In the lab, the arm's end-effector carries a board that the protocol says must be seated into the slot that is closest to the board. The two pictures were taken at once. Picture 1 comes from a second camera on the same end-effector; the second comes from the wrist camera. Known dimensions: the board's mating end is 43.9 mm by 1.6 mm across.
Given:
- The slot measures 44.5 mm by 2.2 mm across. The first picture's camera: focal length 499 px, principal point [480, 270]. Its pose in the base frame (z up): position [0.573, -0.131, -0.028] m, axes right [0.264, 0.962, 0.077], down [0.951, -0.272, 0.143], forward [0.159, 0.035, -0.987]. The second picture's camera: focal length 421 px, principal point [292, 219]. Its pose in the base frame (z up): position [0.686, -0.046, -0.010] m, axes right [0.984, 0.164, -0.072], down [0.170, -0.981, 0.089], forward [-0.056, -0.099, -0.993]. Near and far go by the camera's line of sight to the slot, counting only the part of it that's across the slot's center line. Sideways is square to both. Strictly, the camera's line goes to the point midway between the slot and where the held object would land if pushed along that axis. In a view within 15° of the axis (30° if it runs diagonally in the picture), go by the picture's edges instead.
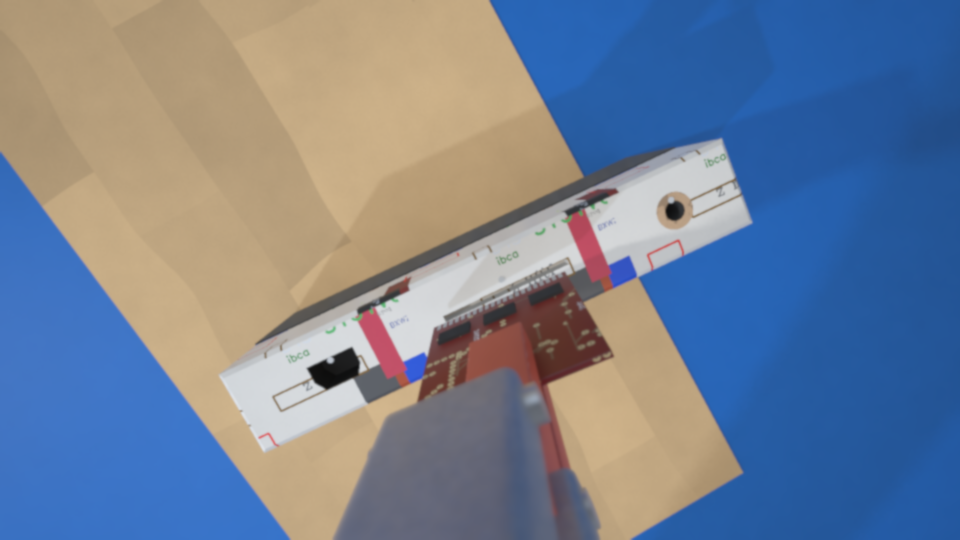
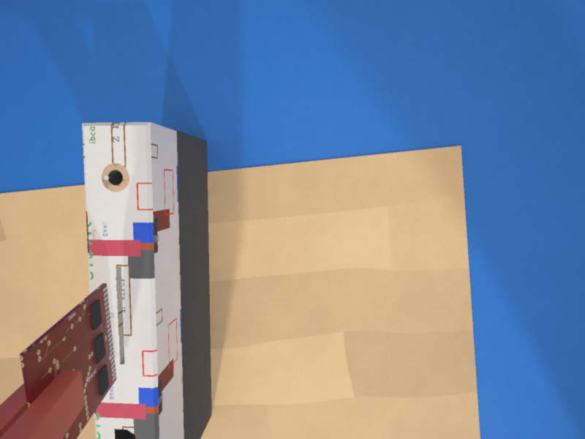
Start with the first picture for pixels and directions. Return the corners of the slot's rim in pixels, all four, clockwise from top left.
[442, 316], [566, 258], [568, 264], [445, 322]

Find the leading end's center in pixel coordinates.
[499, 301]

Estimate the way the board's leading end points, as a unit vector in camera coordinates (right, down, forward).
[0.00, -0.27, 0.96]

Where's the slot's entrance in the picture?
[506, 290]

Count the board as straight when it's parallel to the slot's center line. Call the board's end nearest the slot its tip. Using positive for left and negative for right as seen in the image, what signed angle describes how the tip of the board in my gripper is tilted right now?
-4°

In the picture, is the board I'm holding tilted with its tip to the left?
No

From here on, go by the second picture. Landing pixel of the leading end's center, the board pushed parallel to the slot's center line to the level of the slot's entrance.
[121, 324]

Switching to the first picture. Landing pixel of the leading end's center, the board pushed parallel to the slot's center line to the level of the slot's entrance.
[495, 295]

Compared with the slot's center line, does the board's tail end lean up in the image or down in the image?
Down

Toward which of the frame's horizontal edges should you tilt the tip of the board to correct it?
Toward the bottom edge

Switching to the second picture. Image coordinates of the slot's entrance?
[120, 315]

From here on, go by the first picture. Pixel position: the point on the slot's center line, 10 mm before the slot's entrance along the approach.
[510, 296]

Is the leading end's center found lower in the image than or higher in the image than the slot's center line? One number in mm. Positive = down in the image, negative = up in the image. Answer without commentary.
+1.7

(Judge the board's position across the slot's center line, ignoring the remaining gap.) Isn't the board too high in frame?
No

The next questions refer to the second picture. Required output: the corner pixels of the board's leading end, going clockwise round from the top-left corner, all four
[103, 283], [106, 283], [116, 378], [113, 378]

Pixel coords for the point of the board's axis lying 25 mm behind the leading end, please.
[82, 364]

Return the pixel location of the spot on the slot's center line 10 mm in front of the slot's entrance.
[109, 323]

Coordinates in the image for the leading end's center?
[110, 332]
